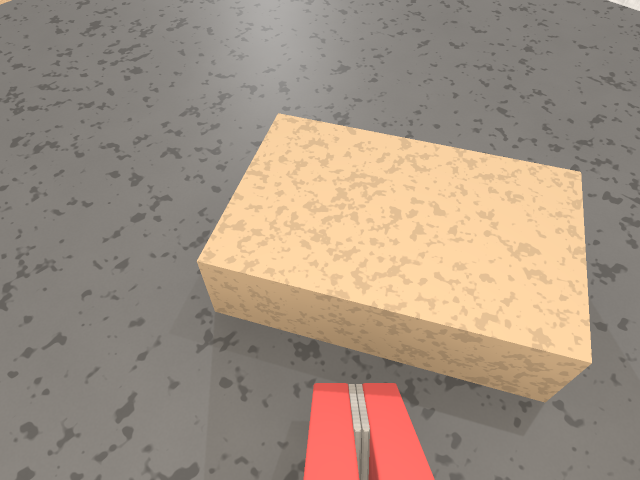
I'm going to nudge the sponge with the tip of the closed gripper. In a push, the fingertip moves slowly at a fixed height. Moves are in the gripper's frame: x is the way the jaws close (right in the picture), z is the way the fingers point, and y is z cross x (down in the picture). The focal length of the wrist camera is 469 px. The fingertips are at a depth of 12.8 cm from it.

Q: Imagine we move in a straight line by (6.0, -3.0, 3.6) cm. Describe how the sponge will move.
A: It slides, and turns counterclockwise by about 35° (seen from above).

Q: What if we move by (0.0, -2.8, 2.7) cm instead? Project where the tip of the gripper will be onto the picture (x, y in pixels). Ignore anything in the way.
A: (348, 287)

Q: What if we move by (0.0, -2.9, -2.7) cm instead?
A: (367, 370)
